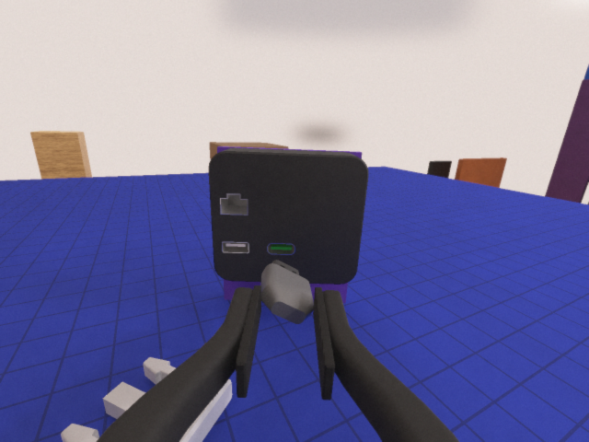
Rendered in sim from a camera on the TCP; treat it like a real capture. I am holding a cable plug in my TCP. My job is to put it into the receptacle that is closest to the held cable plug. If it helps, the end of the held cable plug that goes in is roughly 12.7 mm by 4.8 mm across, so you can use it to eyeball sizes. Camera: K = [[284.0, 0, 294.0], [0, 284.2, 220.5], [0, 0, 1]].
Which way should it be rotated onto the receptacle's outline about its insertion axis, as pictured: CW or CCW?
CCW

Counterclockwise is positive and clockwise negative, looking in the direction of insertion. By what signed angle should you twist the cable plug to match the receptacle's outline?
+29°

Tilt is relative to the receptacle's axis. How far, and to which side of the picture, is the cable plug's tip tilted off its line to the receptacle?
4° to the left

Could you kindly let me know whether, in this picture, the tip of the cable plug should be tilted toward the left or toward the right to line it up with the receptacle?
The tip should be tilted toward the right.

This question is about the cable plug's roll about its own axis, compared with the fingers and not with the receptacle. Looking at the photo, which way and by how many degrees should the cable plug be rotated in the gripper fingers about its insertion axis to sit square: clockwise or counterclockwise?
counterclockwise, 29°

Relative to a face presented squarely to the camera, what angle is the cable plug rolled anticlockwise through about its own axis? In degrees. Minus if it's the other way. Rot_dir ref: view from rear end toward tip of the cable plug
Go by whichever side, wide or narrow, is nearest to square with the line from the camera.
-35

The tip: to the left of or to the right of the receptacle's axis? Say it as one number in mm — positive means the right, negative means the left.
2

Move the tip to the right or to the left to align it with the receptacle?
left

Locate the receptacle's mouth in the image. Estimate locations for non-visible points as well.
(281, 249)

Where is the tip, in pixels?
(284, 269)

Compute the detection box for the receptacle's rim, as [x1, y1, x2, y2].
[267, 243, 294, 254]

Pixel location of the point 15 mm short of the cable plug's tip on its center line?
(286, 288)

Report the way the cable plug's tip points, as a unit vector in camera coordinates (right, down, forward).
[-0.07, -0.33, 0.94]

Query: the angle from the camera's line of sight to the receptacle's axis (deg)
24 degrees

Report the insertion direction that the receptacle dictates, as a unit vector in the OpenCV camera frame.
[0.00, -0.32, 0.95]

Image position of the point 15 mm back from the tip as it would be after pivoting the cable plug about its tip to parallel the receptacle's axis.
(283, 288)

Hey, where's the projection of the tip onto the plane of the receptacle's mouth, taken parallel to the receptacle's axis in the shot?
(286, 248)

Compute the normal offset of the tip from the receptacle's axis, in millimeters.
2 mm
